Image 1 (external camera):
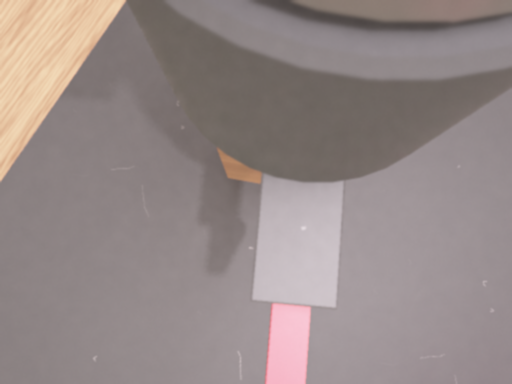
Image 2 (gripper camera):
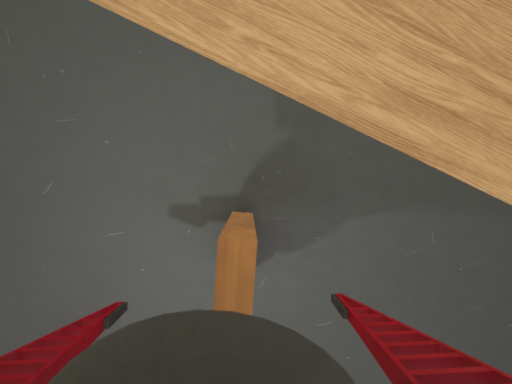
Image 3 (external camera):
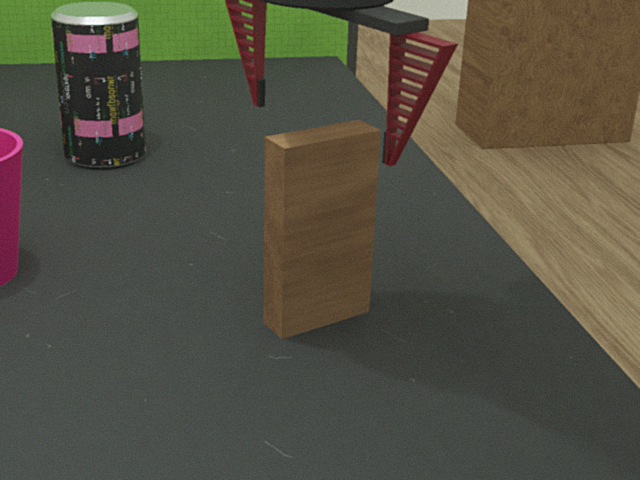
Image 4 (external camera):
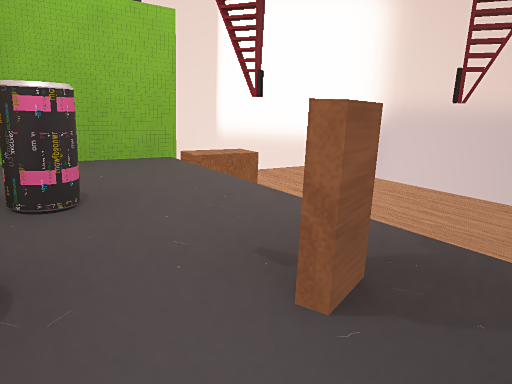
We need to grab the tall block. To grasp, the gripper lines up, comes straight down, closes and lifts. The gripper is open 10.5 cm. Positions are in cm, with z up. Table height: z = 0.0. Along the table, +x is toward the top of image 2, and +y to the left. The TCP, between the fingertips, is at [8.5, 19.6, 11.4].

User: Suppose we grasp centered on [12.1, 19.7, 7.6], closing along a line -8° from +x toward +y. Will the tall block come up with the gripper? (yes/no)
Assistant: no
